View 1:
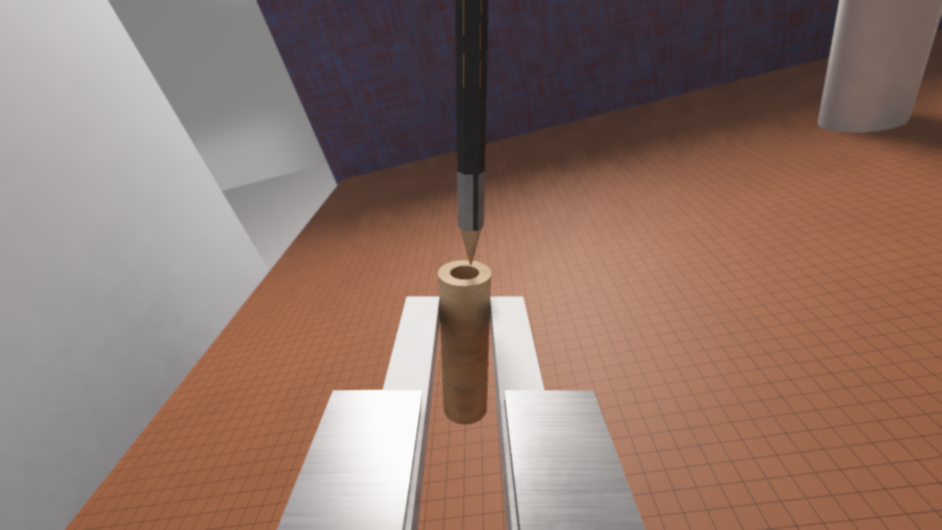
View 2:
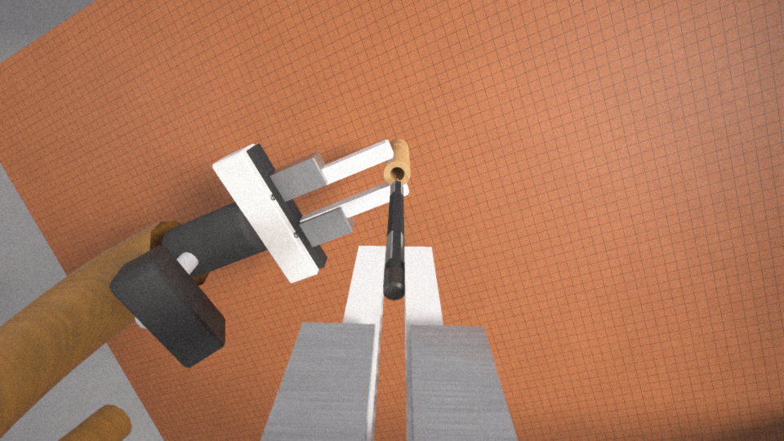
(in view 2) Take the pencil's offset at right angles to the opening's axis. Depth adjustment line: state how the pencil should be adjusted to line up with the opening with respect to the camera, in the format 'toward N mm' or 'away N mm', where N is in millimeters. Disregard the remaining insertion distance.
toward 2.2 mm
